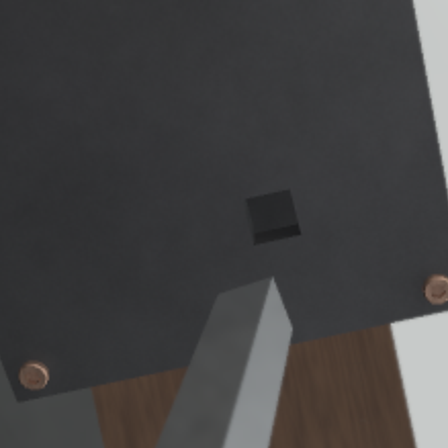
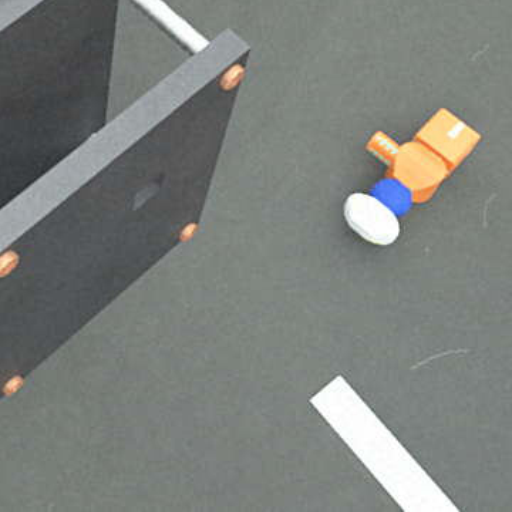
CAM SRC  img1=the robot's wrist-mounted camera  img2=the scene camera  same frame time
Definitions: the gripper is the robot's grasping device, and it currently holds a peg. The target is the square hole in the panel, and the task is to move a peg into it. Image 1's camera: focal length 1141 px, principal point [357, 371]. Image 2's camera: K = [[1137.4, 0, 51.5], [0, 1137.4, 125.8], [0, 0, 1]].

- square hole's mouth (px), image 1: [271, 217]
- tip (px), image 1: [255, 311]
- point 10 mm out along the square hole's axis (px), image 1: [270, 235]
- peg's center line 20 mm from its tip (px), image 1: [239, 364]
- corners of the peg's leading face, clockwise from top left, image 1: [218, 294], [272, 276], [292, 328], [239, 345]
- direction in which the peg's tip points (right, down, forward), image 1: [0.02, -0.39, 0.92]
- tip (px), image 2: [321, 391]
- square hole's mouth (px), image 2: [148, 191]
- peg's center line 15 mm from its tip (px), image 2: [371, 448]
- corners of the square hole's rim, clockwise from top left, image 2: [136, 194], [165, 170], [161, 187], [133, 211]
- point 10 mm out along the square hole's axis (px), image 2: [179, 220]
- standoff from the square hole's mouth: 58.7 mm
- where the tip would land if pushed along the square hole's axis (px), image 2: [130, 206]
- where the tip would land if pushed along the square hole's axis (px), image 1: [265, 187]
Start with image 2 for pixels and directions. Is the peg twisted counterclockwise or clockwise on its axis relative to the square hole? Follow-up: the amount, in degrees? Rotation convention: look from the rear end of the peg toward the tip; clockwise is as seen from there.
7 degrees counterclockwise
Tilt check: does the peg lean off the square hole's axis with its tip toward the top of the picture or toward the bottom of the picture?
up
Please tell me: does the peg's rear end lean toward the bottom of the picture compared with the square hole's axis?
yes
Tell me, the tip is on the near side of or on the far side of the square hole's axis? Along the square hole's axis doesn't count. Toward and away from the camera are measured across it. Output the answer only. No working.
near side
